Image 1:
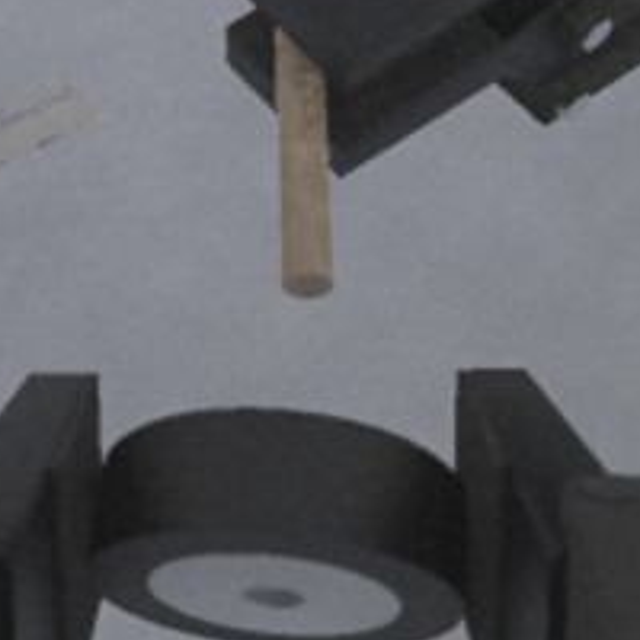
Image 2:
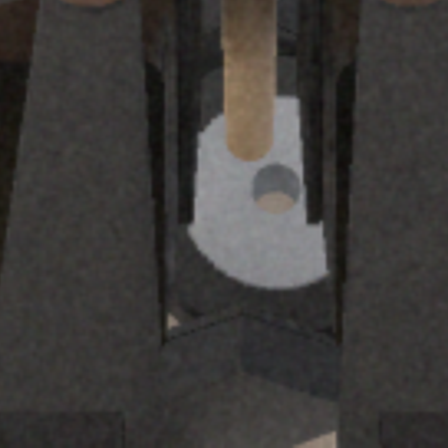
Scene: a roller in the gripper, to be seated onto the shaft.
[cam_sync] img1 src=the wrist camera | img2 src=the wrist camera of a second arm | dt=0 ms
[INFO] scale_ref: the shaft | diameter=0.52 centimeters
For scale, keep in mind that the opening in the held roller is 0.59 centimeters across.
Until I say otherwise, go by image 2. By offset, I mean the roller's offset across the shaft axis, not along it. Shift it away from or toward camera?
Toward
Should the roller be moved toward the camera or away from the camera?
toward the camera
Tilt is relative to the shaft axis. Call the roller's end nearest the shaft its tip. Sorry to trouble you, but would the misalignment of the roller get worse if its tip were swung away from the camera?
No
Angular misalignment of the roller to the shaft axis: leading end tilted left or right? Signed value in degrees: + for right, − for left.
0
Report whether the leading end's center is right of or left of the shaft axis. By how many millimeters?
Right, 3.1 mm
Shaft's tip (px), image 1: (308, 286)
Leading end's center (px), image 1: (284, 479)
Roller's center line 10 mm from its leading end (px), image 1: (274, 584)
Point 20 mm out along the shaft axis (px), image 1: (314, 476)
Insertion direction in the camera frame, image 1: [-0.01, -0.83, 0.56]
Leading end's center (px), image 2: (276, 188)
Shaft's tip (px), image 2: (249, 138)
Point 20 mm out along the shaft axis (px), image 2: (249, 214)
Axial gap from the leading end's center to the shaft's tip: 19.0 mm
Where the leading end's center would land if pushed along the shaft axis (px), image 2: (278, 114)
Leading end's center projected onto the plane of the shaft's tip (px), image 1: (280, 302)
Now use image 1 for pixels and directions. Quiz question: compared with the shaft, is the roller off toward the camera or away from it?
Away from it
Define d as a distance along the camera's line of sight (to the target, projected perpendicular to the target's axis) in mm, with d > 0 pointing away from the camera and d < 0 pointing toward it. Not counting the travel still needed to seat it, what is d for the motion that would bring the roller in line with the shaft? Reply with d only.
-3.1
